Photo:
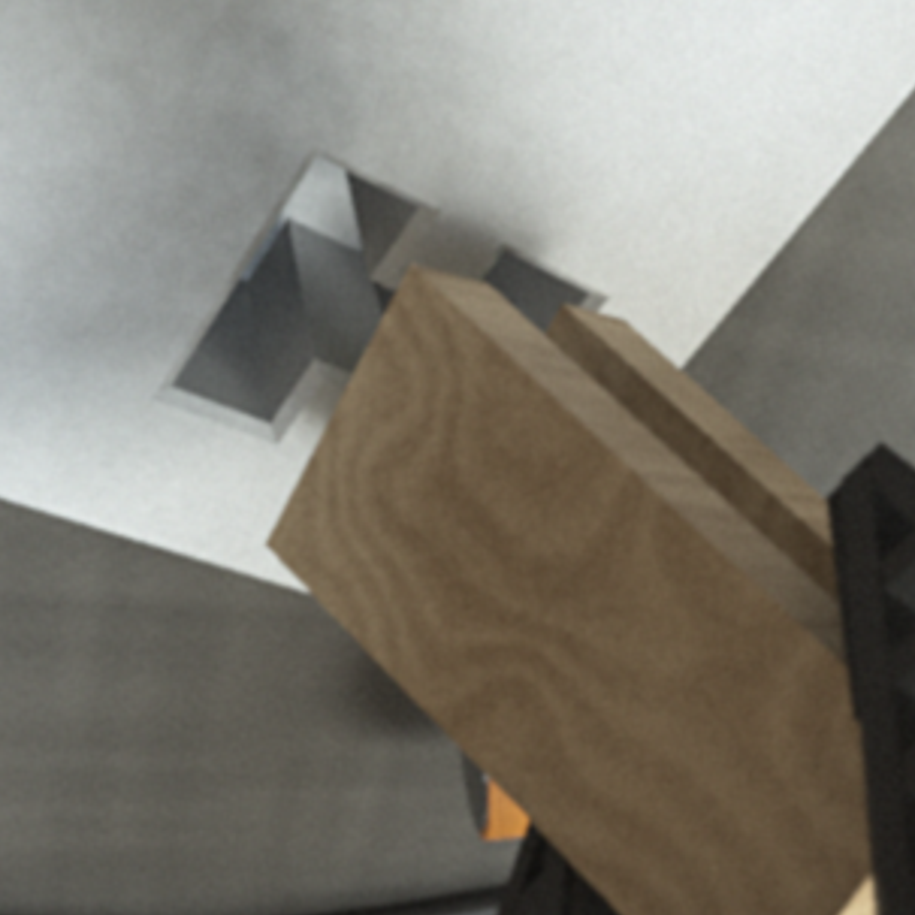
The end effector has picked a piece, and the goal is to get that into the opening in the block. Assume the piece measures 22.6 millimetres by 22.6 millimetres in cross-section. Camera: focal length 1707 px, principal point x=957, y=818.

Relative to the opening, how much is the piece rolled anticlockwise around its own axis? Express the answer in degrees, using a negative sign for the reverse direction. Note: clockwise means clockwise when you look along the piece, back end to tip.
-2
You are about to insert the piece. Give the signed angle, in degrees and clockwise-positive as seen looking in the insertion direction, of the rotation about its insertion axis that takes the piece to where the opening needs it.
-2°
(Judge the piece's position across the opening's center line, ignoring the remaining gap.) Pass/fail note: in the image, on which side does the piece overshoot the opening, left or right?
Right
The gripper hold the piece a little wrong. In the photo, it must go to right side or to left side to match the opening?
Left side
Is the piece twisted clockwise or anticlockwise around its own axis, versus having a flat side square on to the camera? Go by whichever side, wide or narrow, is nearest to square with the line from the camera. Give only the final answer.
anticlockwise
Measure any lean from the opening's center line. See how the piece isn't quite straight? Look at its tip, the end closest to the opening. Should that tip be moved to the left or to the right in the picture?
Right
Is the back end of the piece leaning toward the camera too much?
No
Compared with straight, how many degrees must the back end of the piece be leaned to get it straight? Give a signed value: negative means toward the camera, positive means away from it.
-7°
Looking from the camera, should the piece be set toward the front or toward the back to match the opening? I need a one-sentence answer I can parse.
It should be set toward the back.
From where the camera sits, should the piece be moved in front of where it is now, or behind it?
behind
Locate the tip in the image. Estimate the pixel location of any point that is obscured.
x=453, y=426
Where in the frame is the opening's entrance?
x=386, y=346
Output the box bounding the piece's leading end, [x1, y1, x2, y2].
[265, 270, 623, 554]
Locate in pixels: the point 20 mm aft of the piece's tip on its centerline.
x=632, y=598
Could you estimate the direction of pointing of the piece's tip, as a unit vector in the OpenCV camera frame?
[-0.70, -0.66, 0.26]
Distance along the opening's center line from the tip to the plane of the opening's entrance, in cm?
1.4 cm
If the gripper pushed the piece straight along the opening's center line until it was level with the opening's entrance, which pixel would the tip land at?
x=422, y=304
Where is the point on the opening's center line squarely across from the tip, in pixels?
x=414, y=469
